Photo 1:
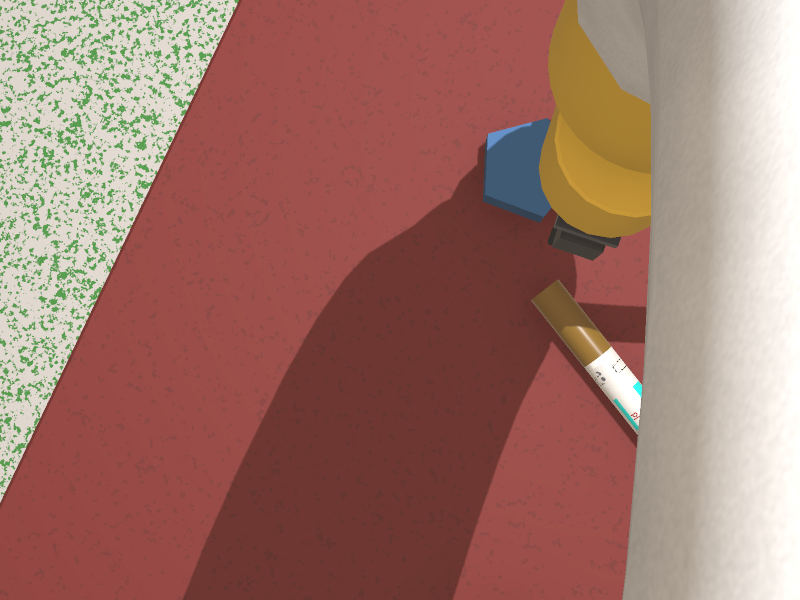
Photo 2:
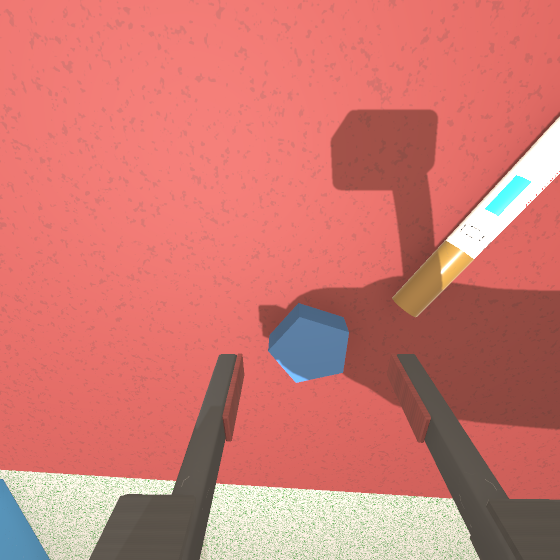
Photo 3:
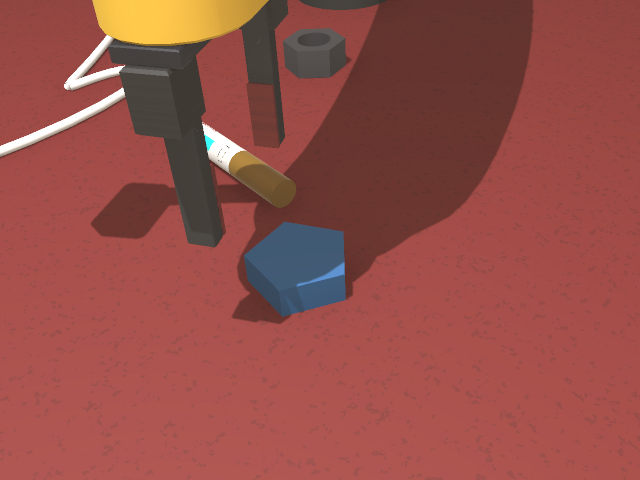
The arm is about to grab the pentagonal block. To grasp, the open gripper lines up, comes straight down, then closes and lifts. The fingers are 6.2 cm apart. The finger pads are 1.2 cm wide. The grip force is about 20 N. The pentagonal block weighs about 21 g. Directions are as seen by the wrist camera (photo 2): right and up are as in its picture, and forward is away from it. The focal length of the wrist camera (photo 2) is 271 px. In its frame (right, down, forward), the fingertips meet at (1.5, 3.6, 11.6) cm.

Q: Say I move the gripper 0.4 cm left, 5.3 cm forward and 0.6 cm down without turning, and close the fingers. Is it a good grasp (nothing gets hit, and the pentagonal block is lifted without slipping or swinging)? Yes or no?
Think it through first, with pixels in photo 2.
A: Open fingertips: (249, 346) and (348, 346)
Their height above the table: 0.5 cm
Way in: clear.
The fingers overlap it by 1.1 cm from their tips.
Width at the pads: 4.4 cm
Once gripped, the pads press on it head-on.
Weight: about 21 g
Center of mass: (309, 343), 0.5 cm horizontally from the middle of where it's gripped
The pads can hold that.
Answer: Yes

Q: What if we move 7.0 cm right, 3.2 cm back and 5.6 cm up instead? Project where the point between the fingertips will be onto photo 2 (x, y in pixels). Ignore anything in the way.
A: (553, 215)

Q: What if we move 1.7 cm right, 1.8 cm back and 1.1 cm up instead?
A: (368, 348)

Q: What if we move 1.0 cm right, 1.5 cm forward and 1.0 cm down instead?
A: (331, 374)

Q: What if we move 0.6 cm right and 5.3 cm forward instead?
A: (314, 337)
